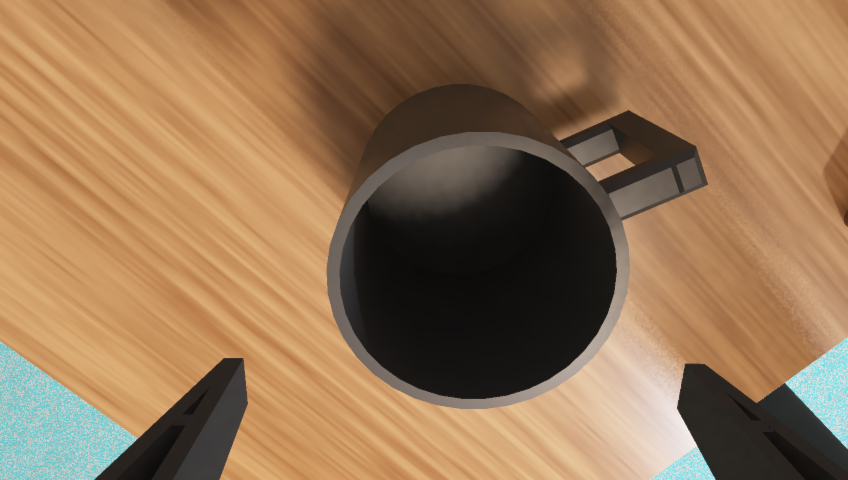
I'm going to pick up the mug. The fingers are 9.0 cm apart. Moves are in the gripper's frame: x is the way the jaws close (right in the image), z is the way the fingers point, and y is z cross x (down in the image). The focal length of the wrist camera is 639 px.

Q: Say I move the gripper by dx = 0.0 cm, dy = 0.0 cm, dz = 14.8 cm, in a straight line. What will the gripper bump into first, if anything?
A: The mug

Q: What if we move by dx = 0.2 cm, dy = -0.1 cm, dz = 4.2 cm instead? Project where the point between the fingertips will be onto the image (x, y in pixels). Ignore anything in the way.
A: (462, 293)
